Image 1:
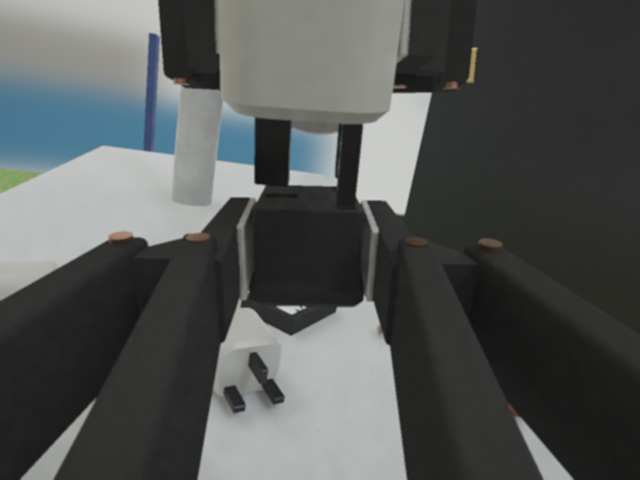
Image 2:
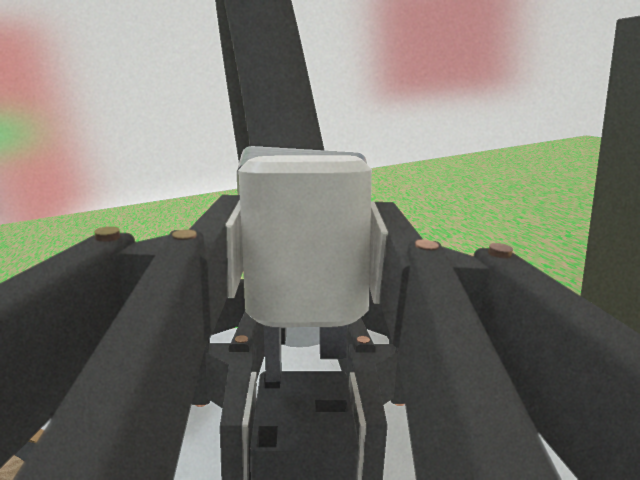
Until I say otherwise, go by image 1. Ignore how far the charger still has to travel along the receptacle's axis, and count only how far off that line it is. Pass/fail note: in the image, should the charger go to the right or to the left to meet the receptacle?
To the right
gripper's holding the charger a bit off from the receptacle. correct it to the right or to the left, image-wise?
to the right
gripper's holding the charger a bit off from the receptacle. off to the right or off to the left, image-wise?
to the left
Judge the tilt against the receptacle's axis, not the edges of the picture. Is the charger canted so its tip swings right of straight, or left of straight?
Left
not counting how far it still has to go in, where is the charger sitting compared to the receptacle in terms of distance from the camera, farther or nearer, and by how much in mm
nearer, 14.8 mm
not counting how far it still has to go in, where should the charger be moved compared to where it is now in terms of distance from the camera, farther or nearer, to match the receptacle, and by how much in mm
farther, 14.8 mm
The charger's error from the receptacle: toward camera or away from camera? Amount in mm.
Toward camera, 14.8 mm.
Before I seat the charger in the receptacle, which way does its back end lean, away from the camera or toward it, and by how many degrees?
Toward the camera, by 6 degrees.
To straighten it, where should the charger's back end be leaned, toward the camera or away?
It should be leaned away from the camera.
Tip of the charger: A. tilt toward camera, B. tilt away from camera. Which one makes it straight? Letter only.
A
